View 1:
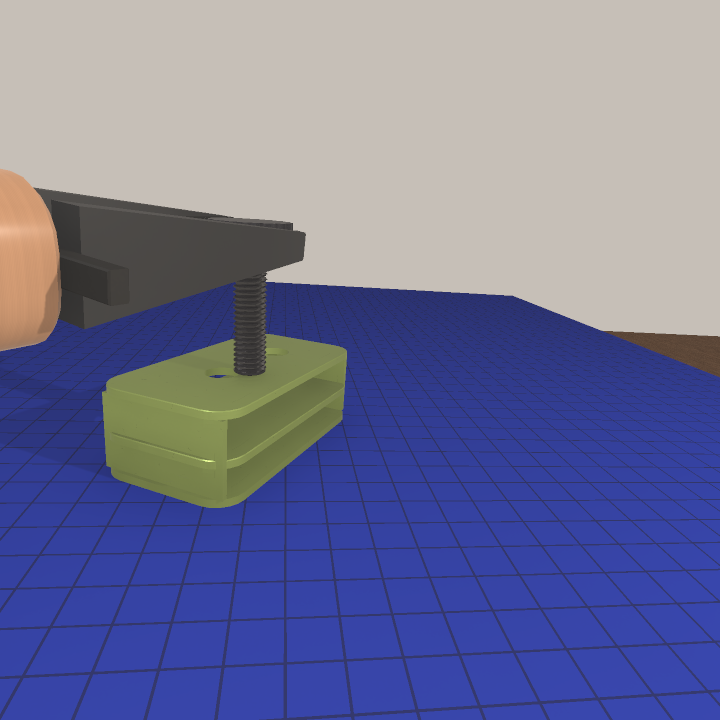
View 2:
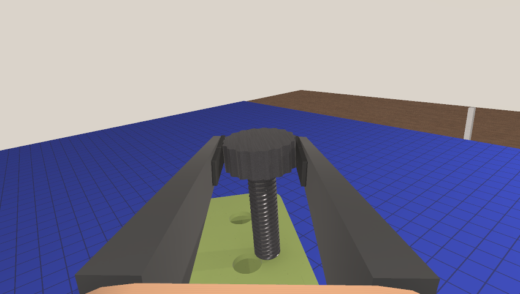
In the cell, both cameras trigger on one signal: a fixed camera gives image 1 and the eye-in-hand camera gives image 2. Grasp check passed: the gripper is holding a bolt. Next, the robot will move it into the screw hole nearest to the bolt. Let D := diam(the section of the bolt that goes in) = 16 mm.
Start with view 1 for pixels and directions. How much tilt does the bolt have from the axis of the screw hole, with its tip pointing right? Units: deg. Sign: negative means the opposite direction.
1

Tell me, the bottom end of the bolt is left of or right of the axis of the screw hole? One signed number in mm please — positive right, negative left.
13.4

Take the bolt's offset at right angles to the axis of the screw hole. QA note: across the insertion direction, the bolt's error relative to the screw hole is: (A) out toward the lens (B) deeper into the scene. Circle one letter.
A

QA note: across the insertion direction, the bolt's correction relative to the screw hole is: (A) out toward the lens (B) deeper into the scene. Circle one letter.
B

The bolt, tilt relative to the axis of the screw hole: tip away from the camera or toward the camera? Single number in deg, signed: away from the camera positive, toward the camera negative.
1

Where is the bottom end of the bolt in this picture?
[249, 371]

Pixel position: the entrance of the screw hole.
[221, 372]

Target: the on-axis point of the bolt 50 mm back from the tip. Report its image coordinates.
[250, 269]

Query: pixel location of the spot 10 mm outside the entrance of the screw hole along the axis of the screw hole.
[222, 353]

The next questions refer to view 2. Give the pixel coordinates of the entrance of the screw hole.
[247, 263]

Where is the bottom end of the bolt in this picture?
[267, 251]

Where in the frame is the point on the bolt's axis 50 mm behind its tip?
[261, 176]

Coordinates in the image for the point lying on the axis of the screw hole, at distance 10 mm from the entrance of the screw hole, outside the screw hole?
[245, 248]

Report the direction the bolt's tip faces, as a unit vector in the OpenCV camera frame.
[0.07, 0.94, 0.35]

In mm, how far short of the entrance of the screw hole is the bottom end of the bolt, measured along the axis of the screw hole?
2.0 mm

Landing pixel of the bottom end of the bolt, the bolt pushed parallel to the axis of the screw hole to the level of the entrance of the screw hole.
[267, 254]

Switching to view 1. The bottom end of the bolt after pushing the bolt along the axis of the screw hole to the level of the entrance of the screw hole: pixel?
[249, 374]

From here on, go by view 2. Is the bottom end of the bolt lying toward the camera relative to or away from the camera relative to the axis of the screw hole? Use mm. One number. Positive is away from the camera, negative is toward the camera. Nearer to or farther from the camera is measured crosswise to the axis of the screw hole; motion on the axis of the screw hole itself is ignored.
5.8

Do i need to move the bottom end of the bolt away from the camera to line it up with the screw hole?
no
